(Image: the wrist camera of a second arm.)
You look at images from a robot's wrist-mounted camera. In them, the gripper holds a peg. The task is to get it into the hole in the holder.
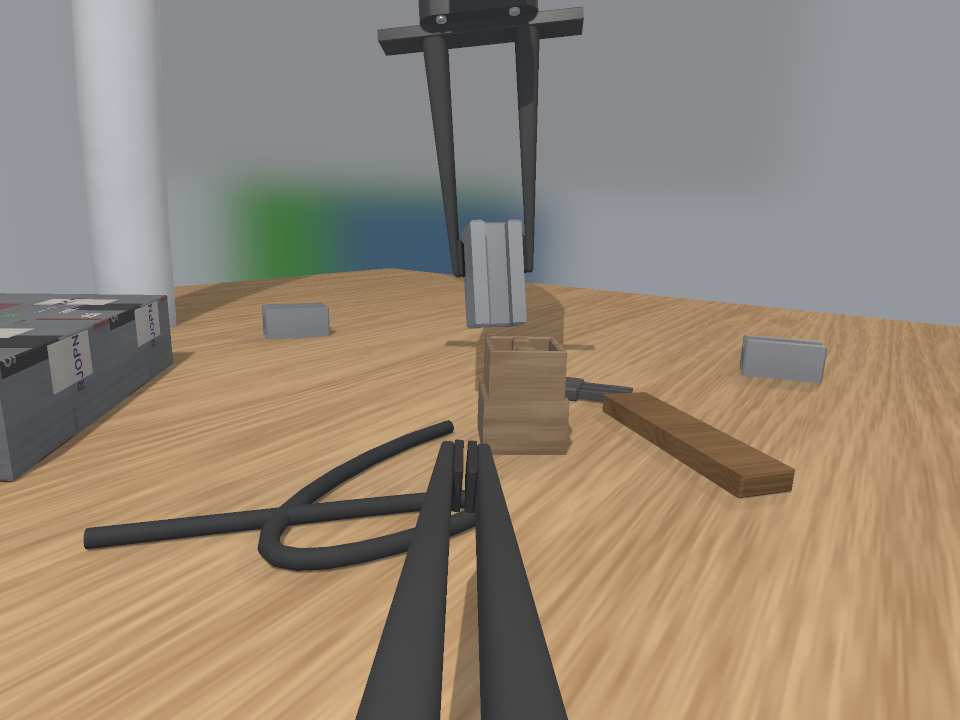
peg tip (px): (495, 326)
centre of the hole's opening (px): (523, 343)
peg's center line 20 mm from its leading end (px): (493, 285)
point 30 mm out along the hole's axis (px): (527, 276)
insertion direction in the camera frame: [-0.03, 0.97, 0.24]
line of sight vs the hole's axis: 78.0°
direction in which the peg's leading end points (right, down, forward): [0.05, 1.00, 0.02]
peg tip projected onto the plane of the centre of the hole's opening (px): (495, 333)
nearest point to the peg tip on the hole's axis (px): (524, 336)

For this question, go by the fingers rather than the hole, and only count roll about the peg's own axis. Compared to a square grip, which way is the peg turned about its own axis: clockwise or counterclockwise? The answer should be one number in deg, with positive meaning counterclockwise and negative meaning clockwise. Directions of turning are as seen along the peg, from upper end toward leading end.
17.5

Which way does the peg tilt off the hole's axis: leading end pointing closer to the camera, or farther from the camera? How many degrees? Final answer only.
12.6° closer

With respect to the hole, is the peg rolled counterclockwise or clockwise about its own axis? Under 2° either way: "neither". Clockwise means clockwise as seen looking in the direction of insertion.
counterclockwise

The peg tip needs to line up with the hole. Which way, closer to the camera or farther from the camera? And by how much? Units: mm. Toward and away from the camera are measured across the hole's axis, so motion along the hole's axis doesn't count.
20.6 mm closer

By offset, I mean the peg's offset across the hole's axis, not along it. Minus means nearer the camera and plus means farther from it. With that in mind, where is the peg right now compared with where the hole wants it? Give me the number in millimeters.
+20.6 mm

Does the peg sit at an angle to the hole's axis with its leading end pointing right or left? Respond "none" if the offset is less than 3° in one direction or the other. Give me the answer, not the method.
right

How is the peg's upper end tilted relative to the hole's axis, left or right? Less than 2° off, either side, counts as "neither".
left

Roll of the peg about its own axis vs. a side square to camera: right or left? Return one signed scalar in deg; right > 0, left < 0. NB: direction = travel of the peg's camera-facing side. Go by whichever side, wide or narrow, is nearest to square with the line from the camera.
13.0

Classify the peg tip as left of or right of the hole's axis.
left

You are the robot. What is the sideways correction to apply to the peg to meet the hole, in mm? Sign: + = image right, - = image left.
+13.4 mm
